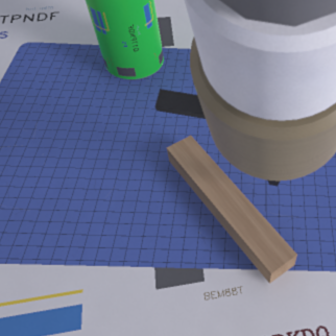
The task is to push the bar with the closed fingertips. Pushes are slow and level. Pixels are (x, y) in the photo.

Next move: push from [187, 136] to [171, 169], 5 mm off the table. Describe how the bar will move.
It slides, and turns counterclockwise by about 15° (seen from above).
